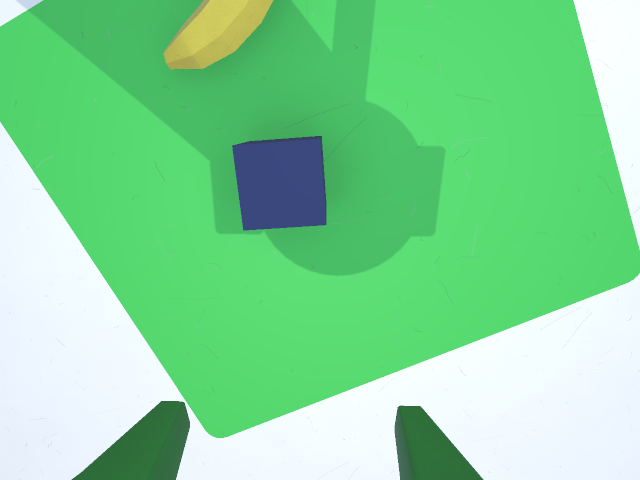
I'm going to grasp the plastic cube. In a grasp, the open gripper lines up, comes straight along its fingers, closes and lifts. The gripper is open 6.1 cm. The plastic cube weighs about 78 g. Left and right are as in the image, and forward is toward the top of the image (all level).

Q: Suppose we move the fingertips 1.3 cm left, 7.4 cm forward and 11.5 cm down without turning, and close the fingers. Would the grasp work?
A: Yes.

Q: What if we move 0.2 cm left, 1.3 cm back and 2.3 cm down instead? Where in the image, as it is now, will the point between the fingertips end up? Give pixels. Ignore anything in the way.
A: [291, 400]

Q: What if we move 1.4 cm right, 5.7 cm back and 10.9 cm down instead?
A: [333, 366]
